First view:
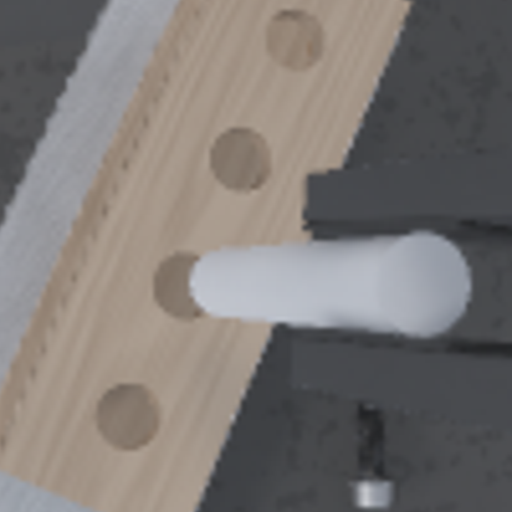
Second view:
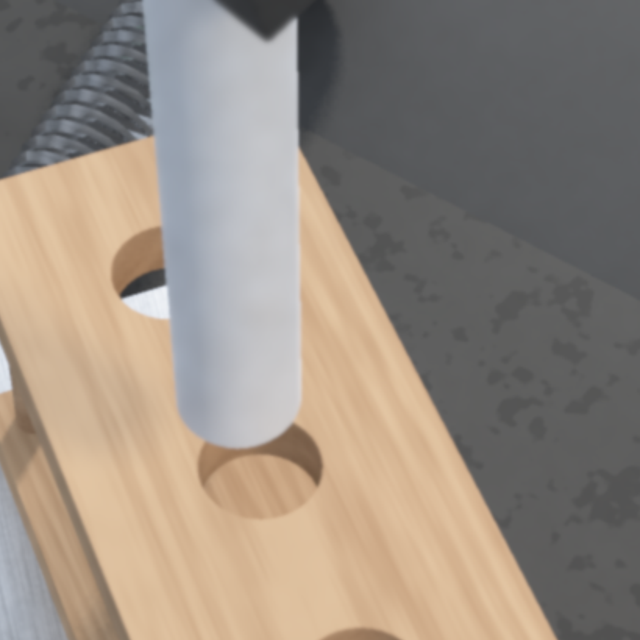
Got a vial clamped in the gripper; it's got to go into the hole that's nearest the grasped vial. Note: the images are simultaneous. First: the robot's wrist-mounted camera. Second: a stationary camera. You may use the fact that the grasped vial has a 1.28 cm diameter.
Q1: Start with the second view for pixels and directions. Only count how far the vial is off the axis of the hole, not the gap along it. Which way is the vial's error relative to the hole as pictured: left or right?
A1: Left
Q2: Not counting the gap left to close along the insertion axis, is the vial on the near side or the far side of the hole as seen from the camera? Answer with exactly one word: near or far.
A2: near
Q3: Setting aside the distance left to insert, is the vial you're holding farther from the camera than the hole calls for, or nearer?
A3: Nearer
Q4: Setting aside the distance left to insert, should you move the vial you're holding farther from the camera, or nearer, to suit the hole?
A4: Farther
